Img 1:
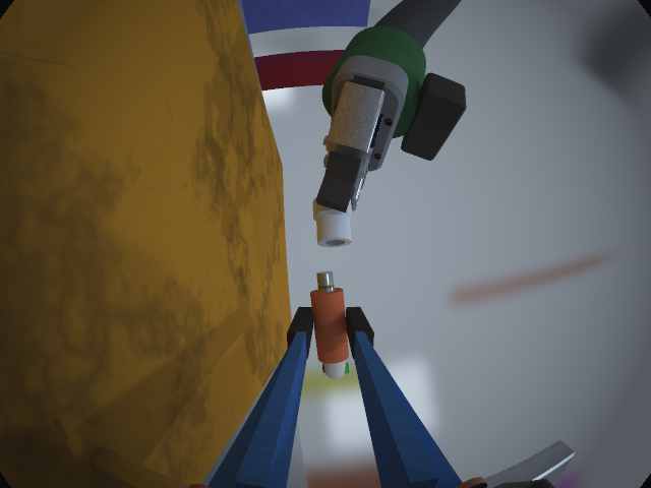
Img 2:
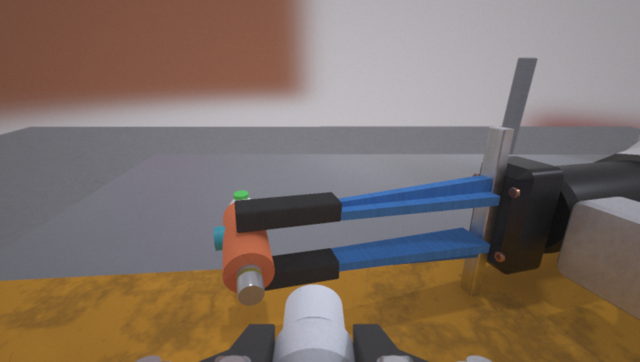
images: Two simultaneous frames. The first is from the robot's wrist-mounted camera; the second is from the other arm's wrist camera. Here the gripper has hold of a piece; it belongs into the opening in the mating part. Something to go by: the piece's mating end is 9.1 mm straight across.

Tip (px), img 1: [324, 272]
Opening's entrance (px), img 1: [334, 243]
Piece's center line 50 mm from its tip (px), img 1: [333, 353]
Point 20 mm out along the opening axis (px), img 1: [336, 283]
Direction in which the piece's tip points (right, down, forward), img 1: [-0.10, -0.99, 0.00]
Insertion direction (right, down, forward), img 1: [-0.05, -0.97, 0.26]
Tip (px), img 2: [251, 295]
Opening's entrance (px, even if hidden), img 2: [313, 307]
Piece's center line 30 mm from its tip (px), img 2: [246, 243]
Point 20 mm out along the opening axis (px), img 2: [313, 265]
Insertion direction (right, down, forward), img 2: [0.00, 0.36, -0.93]
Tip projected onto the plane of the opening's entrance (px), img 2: [244, 321]
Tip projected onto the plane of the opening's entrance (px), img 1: [323, 253]
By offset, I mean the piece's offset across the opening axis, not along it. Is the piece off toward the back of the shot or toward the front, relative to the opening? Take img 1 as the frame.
Toward the back
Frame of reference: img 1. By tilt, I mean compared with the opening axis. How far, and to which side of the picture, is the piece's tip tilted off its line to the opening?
3° to the left
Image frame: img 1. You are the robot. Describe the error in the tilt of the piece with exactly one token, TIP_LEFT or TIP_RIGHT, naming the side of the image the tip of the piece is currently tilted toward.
TIP_LEFT
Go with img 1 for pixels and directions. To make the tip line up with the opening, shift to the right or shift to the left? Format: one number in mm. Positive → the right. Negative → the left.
6.0
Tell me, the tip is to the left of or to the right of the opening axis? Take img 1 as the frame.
Left
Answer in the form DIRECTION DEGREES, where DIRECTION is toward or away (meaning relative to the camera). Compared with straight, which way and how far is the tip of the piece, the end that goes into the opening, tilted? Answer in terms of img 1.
toward 15
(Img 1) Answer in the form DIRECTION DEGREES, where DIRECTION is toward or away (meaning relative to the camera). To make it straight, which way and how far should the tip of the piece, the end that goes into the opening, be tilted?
away 15
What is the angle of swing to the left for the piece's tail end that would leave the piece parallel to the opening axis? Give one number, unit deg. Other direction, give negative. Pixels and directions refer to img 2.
-15
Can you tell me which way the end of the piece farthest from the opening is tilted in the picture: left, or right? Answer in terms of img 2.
Left
